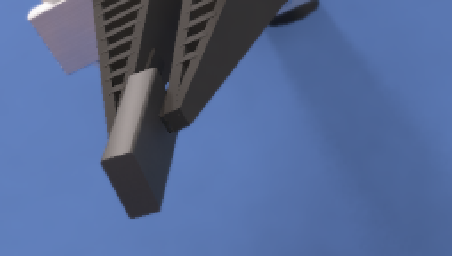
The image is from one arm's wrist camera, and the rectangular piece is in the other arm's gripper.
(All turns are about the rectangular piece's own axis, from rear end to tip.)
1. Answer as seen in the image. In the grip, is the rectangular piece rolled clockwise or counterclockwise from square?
Clockwise
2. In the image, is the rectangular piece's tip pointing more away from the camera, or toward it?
Toward
